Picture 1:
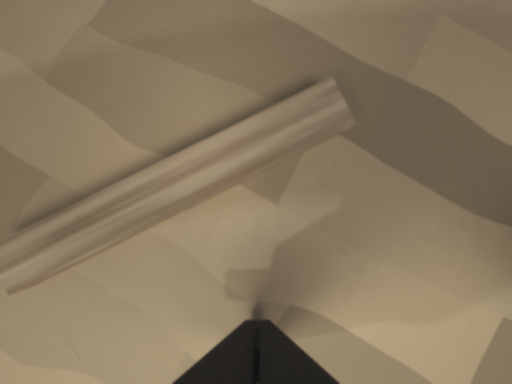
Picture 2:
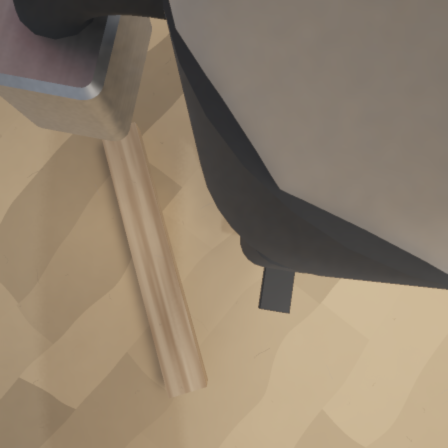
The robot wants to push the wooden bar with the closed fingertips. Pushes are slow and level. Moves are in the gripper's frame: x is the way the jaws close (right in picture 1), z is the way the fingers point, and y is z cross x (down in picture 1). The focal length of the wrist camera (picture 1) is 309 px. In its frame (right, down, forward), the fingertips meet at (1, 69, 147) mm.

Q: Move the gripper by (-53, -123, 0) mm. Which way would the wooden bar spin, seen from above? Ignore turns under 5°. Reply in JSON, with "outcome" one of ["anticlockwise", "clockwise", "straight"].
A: {"outcome": "anticlockwise"}
